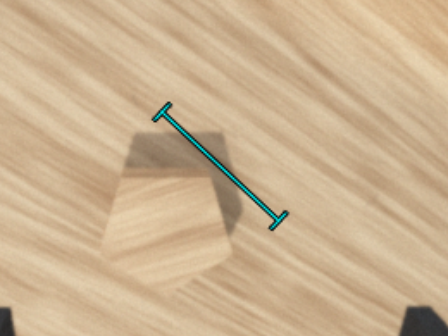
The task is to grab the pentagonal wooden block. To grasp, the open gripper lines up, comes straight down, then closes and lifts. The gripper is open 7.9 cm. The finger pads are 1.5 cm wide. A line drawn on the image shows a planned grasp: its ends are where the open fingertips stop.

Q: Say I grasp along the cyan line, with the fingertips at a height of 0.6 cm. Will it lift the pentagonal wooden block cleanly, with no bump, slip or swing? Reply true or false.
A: false
